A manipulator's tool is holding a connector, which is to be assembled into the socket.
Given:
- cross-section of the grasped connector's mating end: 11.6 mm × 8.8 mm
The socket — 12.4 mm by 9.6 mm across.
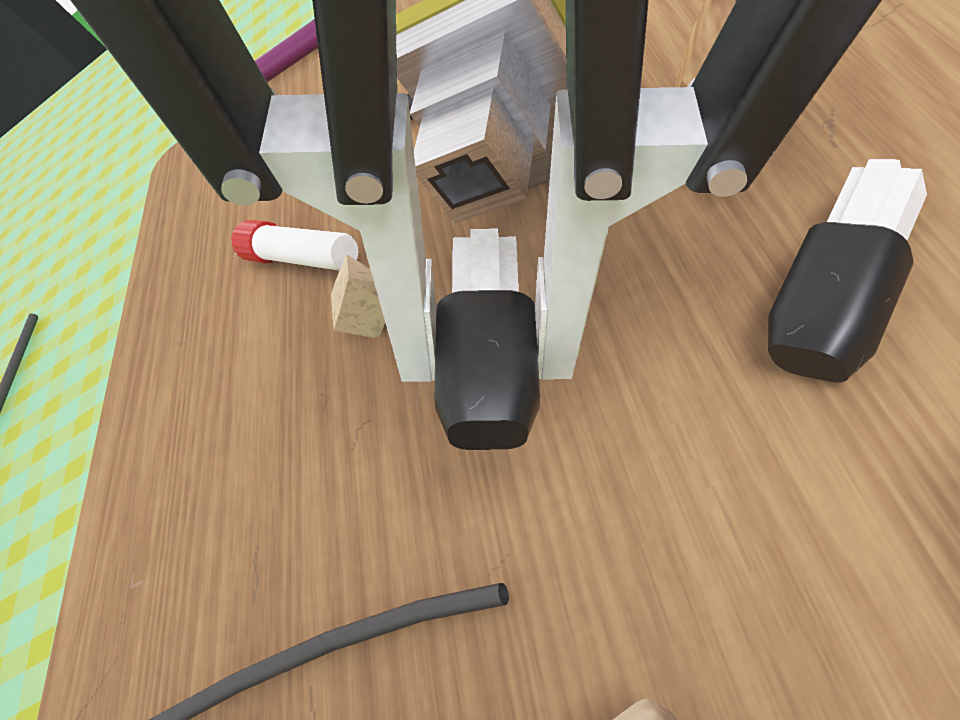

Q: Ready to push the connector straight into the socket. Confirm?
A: Not yet. Swing the connector's rear end 7.6° left, pivoting on its leading end. Twist it 30.3° counterclockwise, as seen from its rear end. Move the connector 5.4 mm left and 6.4 mm to the far side. Then guide it straight in.
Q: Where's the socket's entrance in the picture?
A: [468, 183]
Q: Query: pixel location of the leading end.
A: [484, 248]
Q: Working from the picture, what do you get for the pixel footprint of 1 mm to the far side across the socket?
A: 3.5
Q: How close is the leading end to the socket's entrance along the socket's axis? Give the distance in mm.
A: 22.4 mm
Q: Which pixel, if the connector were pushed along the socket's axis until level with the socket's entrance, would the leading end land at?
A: [498, 165]
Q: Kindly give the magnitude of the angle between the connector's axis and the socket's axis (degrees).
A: 7.8
